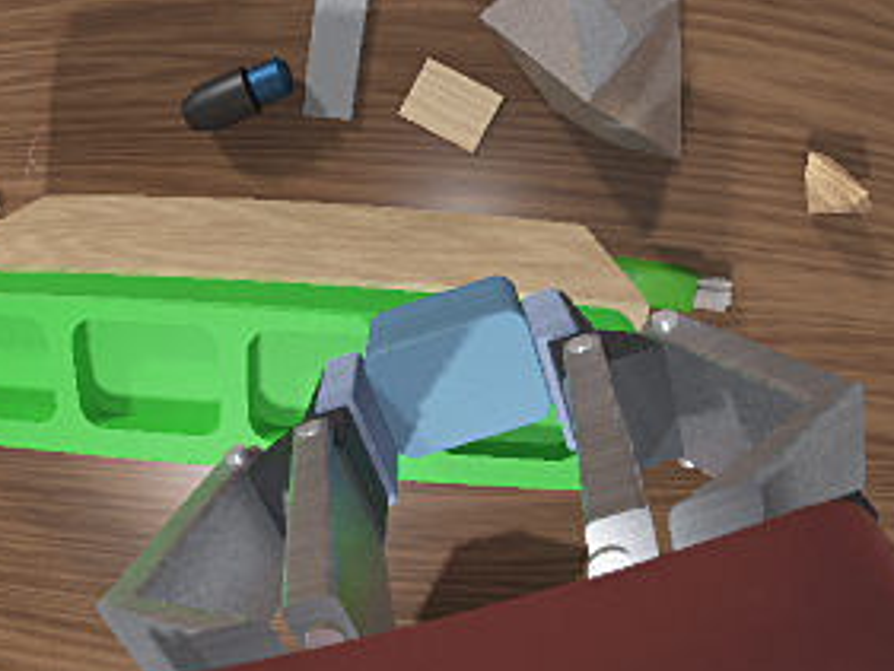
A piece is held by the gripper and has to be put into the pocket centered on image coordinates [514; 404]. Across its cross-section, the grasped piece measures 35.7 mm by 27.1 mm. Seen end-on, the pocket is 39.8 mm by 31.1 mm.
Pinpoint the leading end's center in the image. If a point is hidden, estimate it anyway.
(453, 344)

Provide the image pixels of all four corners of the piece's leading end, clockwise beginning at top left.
(365, 318), (508, 272), (538, 369), (403, 411)

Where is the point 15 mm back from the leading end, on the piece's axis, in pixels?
(457, 371)

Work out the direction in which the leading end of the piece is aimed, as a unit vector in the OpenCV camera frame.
[-0.01, -0.47, 0.89]

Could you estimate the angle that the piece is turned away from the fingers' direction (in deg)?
0.0

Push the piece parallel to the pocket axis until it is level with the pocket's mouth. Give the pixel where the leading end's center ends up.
(453, 343)

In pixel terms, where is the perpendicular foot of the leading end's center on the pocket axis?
(514, 405)

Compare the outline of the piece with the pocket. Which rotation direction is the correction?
Clockwise

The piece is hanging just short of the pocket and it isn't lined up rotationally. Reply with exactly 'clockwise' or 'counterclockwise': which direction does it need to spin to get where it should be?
clockwise

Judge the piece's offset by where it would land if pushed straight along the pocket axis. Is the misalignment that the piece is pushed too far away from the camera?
No

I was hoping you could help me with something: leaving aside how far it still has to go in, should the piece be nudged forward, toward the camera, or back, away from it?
back
